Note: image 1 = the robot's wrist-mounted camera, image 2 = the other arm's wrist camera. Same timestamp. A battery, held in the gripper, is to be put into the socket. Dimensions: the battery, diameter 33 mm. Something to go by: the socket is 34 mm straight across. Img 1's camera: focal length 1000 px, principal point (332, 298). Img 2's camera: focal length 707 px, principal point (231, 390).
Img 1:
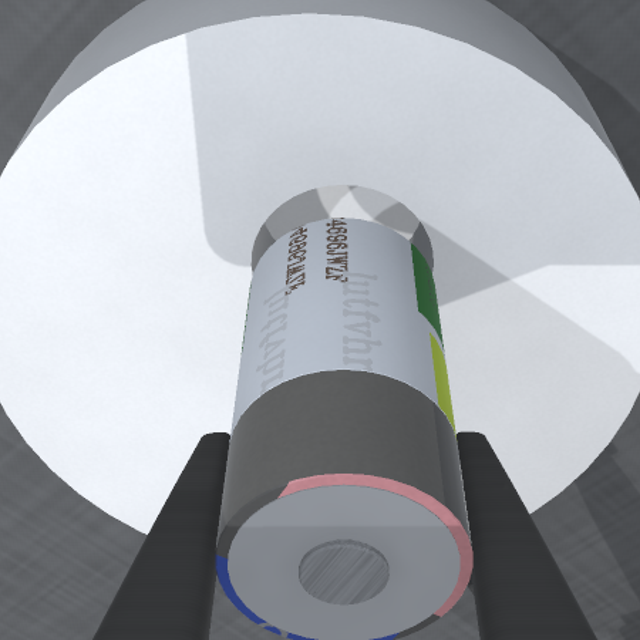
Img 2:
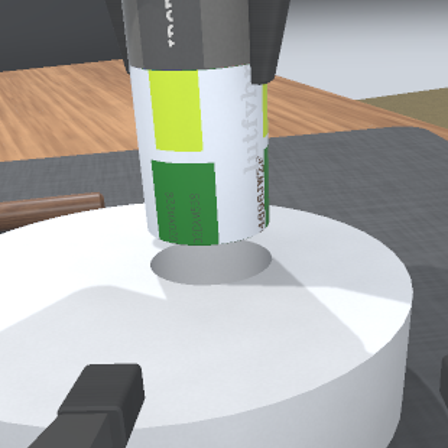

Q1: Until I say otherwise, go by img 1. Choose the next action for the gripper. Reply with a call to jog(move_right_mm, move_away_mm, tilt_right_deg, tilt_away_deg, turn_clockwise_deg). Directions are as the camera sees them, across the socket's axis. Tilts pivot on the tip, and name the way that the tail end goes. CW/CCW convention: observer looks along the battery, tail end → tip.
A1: jog(0.0, 0.0, 0, 0, 0)
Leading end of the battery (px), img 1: (342, 297)
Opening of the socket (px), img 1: (342, 265)
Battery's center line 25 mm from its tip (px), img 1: (343, 387)
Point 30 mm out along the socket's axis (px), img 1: (342, 366)
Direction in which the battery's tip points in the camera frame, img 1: [0.01, -0.57, 0.82]
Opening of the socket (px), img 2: (211, 259)
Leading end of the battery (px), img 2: (208, 224)
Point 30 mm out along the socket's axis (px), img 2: (203, 149)
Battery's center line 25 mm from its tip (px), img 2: (202, 128)
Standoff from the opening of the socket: 10 mm
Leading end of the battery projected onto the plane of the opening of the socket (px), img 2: (211, 259)
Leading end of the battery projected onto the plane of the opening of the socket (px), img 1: (342, 265)
